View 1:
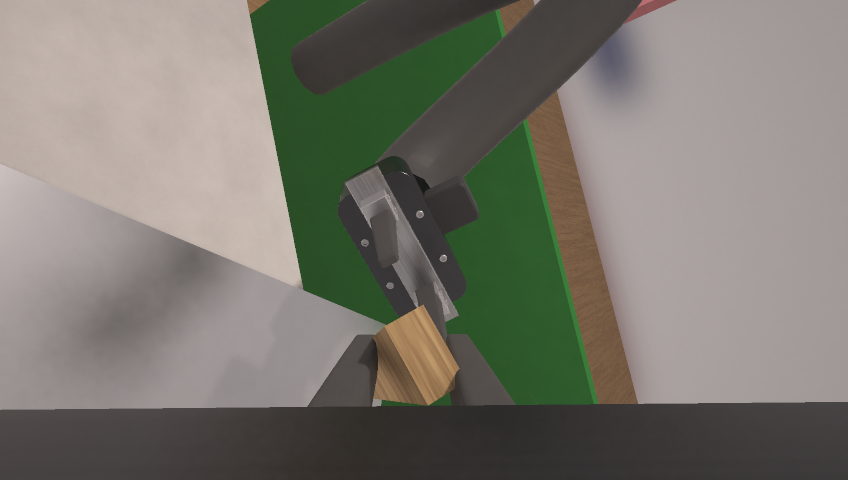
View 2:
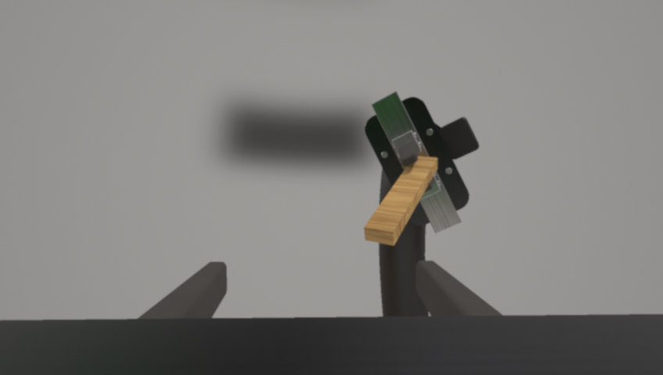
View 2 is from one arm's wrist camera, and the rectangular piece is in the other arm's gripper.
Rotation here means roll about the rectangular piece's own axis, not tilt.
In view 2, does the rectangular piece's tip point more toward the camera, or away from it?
Toward

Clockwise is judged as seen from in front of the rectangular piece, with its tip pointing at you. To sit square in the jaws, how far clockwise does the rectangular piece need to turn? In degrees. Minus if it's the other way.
-30

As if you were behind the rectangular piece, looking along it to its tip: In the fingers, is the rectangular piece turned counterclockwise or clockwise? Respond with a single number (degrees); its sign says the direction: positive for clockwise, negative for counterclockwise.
-30
